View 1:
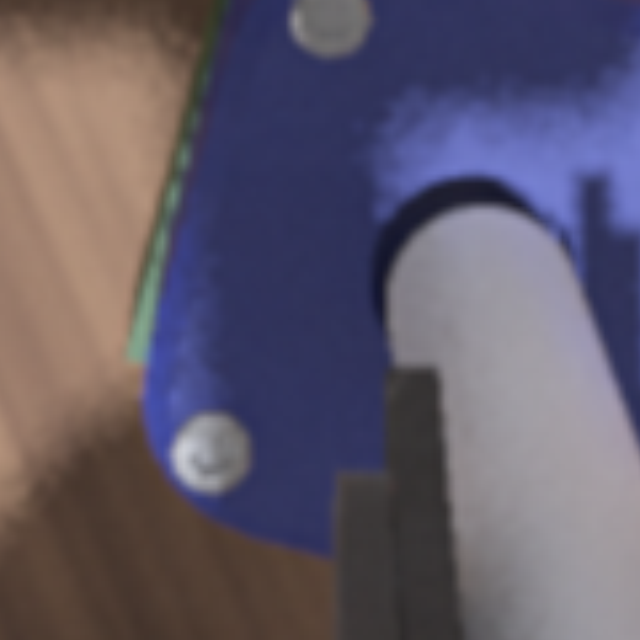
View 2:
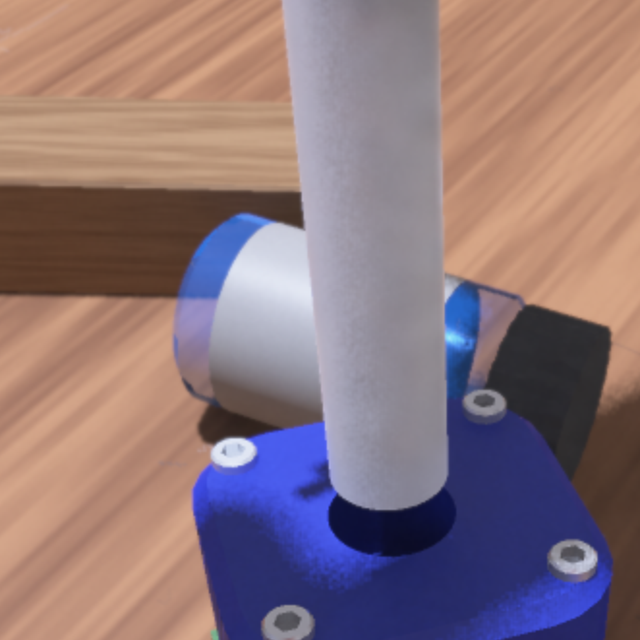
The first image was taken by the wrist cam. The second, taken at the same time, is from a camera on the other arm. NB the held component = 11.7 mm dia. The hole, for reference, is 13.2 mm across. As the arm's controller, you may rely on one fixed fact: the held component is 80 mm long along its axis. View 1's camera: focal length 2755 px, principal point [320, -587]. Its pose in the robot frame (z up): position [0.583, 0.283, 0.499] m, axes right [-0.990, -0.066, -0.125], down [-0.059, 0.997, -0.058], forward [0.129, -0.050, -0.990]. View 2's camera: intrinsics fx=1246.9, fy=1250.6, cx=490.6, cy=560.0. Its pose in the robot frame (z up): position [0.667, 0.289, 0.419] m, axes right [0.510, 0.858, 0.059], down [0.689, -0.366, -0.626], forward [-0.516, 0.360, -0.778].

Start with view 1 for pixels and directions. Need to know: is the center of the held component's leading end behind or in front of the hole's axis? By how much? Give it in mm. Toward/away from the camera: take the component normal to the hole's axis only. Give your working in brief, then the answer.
View 1: tip at [483, 303], hole at [473, 277]
View 2: tip at [388, 471], hole at [392, 512]
Let g be the gap along the axis, d the offset away from view 1's camera, and s the offset to the right in view 1
s ≈ 0.3 mm
In view 1 it looks 1.6 mm out along the axis: 0.29 g + 0.96 d = 1.6
In view 2 it looks 4.1 mm out along the axis: 0.75 g + 0.44 d + 0.49 s = 4.1
Solving: g = 5.2 mm, d = 0.1 mm
Answer: Behind, 0.1 mm
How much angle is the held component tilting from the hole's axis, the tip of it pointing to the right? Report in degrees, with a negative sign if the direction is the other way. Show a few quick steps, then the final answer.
Tip at [483, 303]
30 mm back along its center line: [527, 483]
If it were straight, that would be at [525, 483]
The difference has a component of 2.1 px to the right
At about 19.8 px/mm, that's 2.1 / 19.8 = 0.1 mm
Its tail end leans asin(0.1 / 30) = 0° that way
Answer: 0
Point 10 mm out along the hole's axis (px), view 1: [484, 327]
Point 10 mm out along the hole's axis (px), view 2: [387, 434]
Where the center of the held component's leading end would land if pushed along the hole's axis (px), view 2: [391, 510]
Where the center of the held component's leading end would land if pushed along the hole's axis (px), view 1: [477, 279]
